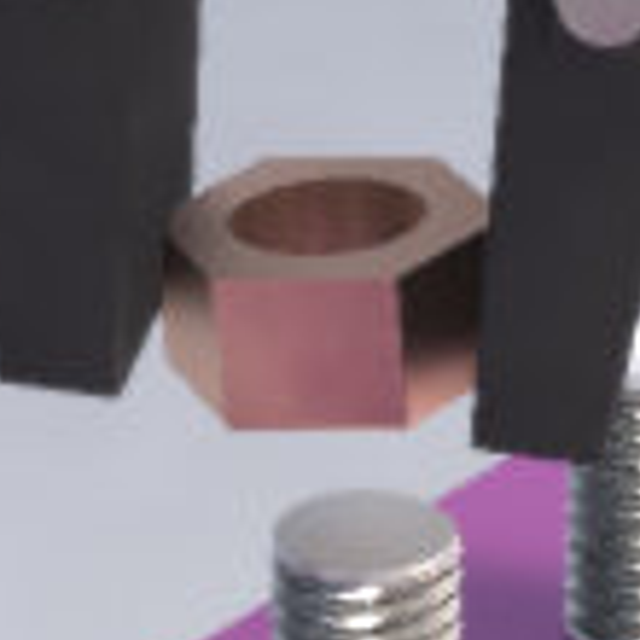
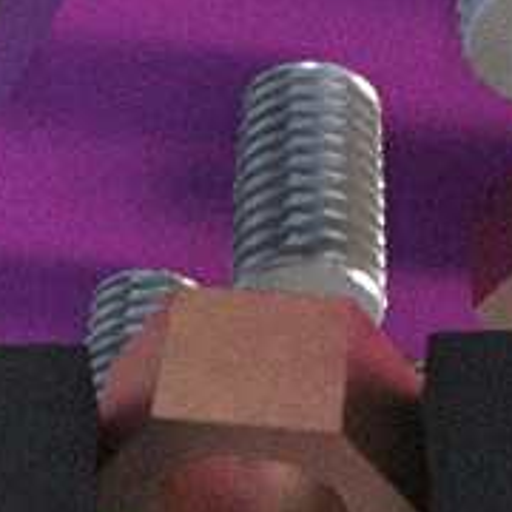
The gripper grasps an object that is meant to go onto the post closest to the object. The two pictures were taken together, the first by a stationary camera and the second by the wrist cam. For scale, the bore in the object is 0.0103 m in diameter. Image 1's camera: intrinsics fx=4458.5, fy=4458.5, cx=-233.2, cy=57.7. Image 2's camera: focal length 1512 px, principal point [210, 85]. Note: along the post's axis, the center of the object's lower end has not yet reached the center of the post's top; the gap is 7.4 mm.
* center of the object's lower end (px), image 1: [340, 365]
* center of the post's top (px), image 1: [365, 530]
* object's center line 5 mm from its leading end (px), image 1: [332, 278]
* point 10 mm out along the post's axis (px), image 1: [364, 357]
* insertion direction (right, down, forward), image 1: [0.05, 0.92, 0.38]
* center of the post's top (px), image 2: [306, 311]
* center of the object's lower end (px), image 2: [269, 376]
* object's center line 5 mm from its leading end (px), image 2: [259, 452]
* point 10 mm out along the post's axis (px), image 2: [303, 455]
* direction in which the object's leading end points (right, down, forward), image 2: [0.14, -0.69, 0.71]
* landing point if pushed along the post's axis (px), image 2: [274, 270]
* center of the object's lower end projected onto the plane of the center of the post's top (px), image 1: [340, 491]
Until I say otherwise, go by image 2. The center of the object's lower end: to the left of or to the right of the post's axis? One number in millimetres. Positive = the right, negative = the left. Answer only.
-2
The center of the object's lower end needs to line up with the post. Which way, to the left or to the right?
right
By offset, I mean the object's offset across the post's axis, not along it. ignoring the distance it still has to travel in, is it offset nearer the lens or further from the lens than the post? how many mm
nearer the lens, 4 mm
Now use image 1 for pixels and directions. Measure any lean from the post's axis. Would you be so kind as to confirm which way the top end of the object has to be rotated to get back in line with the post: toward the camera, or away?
Toward
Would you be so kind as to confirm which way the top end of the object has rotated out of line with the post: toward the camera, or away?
Away
